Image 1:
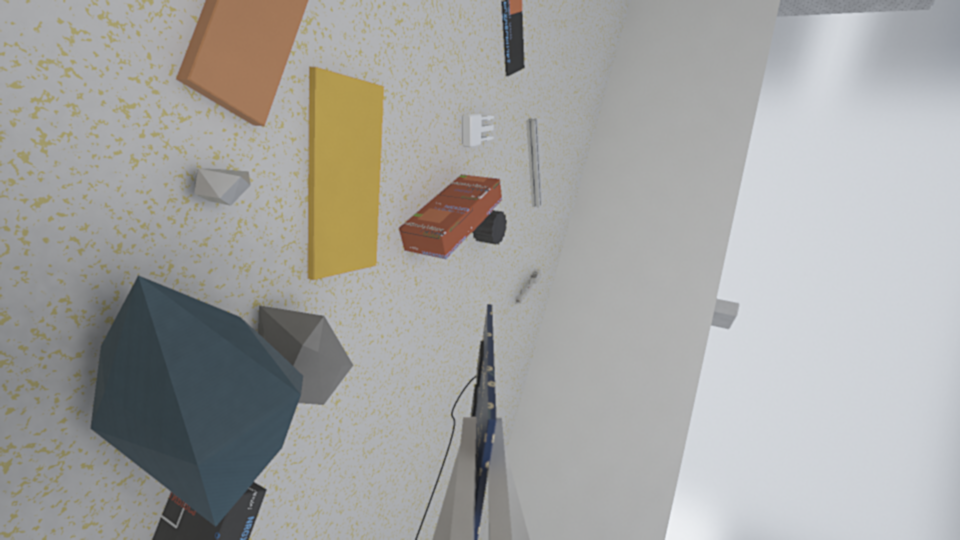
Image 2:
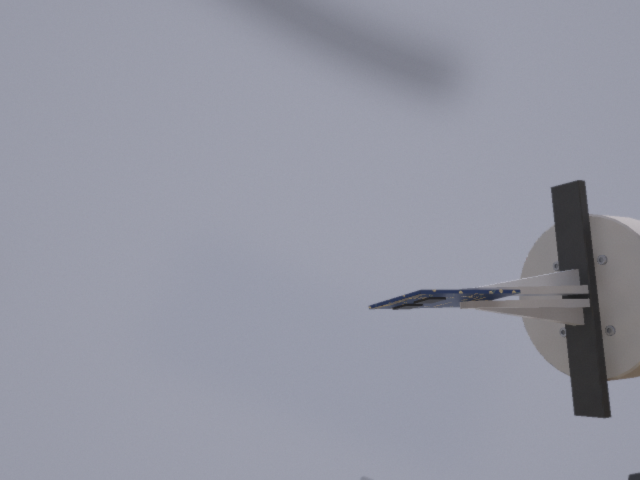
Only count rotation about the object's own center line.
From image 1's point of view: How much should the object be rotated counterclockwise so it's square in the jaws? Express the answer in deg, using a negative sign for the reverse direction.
+7
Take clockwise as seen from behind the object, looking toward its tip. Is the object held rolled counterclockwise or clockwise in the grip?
clockwise
